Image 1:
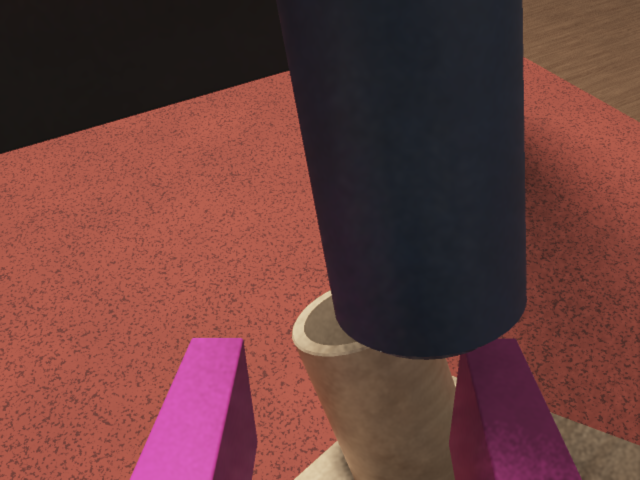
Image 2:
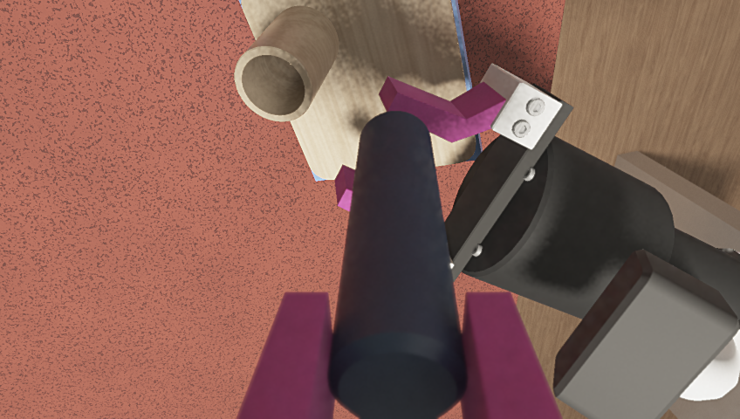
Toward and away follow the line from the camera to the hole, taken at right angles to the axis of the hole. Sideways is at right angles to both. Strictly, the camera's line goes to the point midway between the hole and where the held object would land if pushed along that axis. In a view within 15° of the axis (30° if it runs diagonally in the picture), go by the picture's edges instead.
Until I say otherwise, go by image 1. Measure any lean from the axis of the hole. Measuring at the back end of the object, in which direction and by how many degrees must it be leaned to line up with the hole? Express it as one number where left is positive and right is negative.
+10°
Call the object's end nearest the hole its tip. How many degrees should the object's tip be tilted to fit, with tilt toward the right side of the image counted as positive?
10°
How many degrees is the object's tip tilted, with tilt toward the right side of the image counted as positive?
-10°
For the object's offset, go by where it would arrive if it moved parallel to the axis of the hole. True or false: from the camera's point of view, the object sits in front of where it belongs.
True
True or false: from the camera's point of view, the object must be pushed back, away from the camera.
True
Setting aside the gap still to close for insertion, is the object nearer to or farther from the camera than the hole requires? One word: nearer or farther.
nearer
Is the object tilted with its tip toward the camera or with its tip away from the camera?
It's tilted 5° with its tip away from the camera.
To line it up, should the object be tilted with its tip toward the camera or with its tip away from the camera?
Tilt it 5° with its tip toward the camera.
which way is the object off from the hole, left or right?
right
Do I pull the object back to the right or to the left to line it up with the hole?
left
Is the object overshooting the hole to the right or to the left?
right
